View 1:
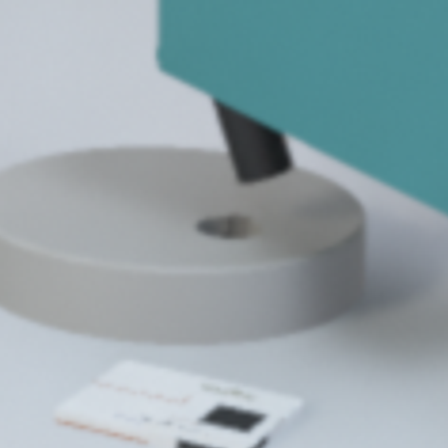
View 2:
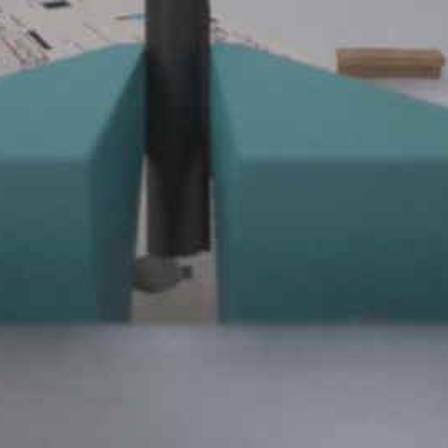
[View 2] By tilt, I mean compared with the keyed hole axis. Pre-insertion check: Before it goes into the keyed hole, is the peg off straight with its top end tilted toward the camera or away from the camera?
Its top end is tilted 21° away from the camera.

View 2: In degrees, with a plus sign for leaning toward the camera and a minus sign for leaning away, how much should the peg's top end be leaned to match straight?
+21°

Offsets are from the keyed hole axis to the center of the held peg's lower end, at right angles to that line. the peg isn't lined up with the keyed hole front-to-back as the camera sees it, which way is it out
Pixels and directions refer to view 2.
forward, toward the camera

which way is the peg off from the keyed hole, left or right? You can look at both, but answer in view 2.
right
